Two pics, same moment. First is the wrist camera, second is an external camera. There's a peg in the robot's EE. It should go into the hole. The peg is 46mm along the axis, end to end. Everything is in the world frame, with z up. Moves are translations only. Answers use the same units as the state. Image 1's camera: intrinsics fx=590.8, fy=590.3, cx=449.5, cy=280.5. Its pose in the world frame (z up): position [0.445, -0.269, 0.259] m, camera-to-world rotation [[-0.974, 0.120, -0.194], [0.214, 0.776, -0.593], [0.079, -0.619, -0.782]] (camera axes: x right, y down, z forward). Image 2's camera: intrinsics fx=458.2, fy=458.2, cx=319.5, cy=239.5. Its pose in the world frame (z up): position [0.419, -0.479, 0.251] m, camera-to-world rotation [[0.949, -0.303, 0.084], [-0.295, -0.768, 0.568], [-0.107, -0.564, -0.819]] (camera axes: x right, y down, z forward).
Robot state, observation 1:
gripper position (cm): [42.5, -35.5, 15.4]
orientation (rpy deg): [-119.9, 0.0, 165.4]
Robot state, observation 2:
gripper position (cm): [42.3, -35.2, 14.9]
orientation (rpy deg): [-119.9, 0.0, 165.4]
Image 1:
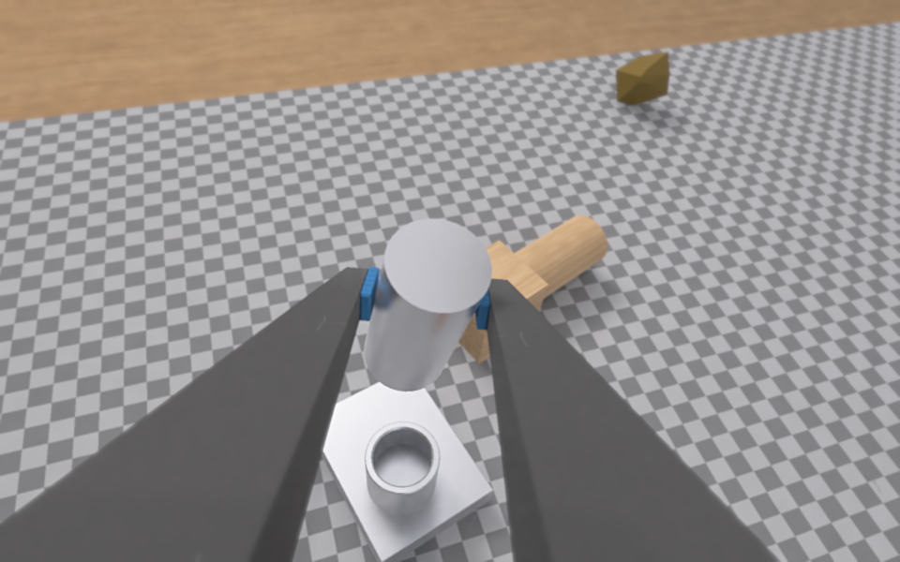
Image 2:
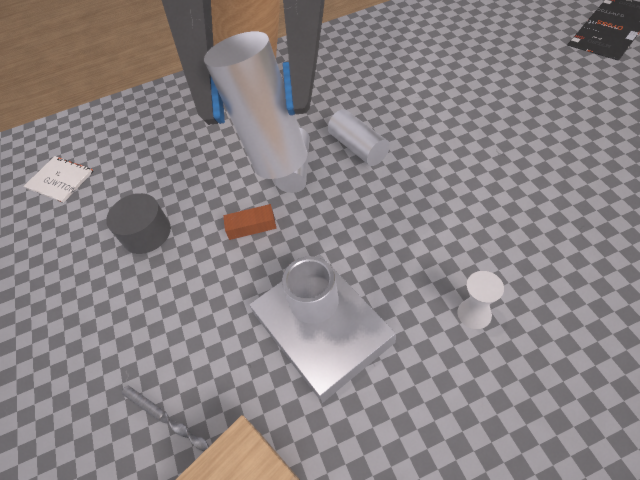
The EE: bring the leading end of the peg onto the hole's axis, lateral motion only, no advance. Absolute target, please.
[42.1, -35.7, 14.9]
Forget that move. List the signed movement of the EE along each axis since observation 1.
[-0.2, 0.3, -0.5]
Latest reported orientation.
[-119.9, 0.0, 165.4]
